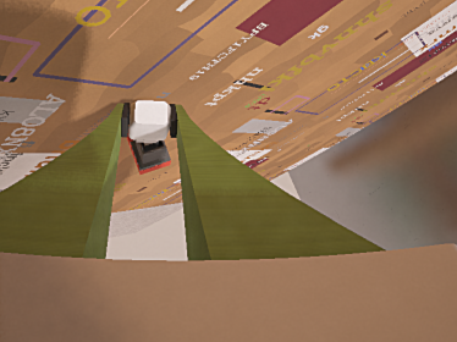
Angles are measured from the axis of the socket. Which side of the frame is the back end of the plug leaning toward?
Right
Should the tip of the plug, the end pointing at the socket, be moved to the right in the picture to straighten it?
Yes
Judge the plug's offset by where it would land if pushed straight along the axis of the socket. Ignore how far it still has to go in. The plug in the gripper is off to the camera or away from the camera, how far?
To the camera, 1.3 mm.
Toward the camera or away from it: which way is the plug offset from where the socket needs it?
Toward
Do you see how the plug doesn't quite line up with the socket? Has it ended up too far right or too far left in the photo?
It's ended up too far left.
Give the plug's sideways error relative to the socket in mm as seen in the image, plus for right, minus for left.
-2.3 mm
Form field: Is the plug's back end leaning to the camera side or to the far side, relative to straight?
The back end leans 7° to the camera side.
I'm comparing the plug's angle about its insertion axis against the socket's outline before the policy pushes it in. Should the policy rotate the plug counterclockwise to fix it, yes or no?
Yes.
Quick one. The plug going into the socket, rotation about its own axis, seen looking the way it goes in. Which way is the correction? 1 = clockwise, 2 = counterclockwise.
2
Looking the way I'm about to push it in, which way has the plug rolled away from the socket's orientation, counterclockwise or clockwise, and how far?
Clockwise, 21°.
